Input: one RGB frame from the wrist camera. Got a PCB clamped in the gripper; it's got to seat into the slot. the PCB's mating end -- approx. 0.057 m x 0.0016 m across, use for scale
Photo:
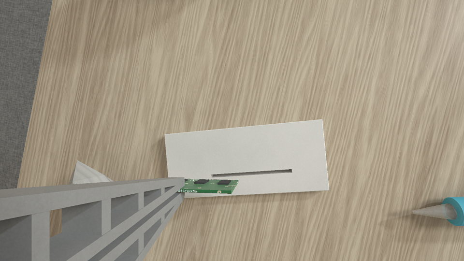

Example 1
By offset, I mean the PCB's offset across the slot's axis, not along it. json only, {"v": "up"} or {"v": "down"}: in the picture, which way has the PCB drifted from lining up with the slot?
{"v": "down"}
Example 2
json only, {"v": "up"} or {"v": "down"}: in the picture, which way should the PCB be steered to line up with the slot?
{"v": "up"}
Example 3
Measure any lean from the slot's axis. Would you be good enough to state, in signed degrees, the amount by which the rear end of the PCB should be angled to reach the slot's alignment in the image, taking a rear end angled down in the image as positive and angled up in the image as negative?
+5°
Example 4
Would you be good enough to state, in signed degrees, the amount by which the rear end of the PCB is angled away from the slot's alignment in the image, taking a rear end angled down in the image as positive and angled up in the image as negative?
-5°
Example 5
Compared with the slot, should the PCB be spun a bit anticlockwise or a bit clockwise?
anticlockwise
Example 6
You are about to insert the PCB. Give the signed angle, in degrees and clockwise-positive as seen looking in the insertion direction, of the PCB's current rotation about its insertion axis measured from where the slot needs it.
+5°
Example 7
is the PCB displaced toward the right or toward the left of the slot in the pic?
toward the left
